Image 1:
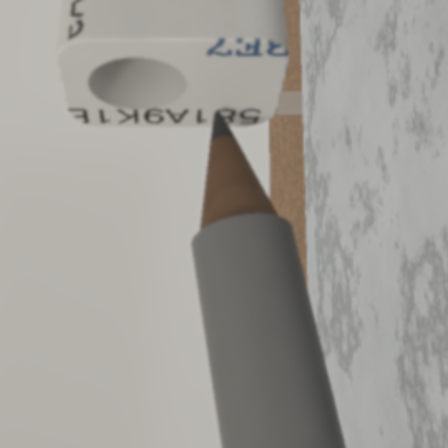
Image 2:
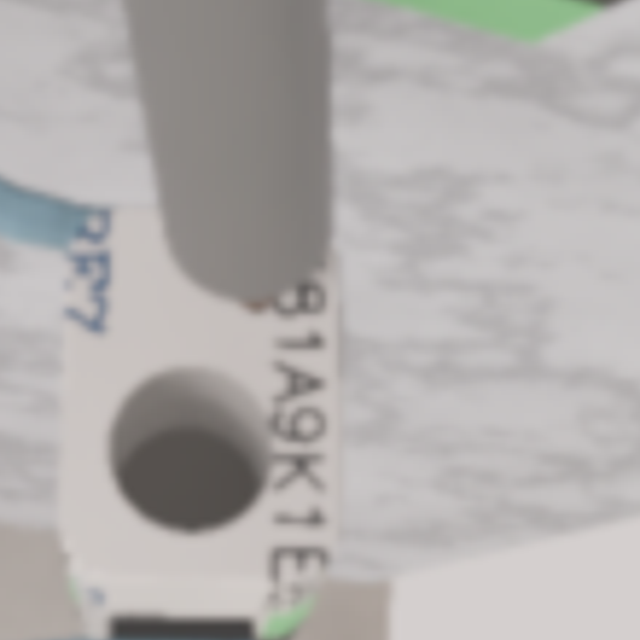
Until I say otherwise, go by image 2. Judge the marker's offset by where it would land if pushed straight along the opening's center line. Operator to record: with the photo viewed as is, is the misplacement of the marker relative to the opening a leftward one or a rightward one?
Rightward

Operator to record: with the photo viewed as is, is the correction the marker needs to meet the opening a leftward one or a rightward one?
Leftward

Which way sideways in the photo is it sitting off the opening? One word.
right

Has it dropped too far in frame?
No

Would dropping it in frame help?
Yes

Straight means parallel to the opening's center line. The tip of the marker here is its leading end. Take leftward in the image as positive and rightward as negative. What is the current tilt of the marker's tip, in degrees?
-4°

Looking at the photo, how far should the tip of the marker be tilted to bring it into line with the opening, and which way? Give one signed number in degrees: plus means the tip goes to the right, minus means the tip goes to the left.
-4°

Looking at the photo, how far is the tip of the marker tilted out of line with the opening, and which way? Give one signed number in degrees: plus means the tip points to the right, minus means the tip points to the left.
4°

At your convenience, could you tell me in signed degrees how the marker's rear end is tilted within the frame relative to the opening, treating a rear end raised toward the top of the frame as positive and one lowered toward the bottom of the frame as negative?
+7°
